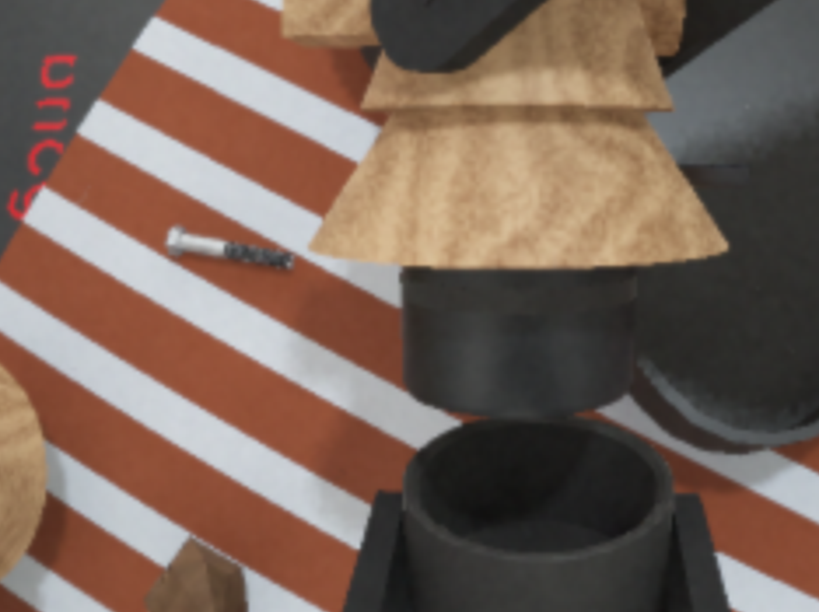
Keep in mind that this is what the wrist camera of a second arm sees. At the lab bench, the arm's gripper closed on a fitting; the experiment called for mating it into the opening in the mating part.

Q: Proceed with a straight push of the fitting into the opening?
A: No. Swing the fitting's rear end 14° toward the viewer, pivoting on its tip. Shift the fitting 0.0030 m to the right. Then slide it straight in.

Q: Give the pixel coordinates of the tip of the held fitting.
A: [517, 388]

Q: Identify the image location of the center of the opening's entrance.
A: [538, 476]

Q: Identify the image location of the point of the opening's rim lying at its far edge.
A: [537, 418]

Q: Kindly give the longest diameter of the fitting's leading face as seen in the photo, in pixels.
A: 218

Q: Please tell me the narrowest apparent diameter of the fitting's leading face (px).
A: 53

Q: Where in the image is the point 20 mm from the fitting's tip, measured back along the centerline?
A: [517, 245]

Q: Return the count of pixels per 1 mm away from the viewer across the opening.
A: 3.7

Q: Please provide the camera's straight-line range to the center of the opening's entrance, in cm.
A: 14.8 cm

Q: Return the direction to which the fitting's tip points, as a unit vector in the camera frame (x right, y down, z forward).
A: [0.00, 0.99, 0.13]

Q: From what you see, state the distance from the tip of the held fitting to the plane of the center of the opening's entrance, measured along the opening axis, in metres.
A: 0.0149

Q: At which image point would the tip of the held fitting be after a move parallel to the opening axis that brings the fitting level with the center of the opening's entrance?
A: [518, 478]
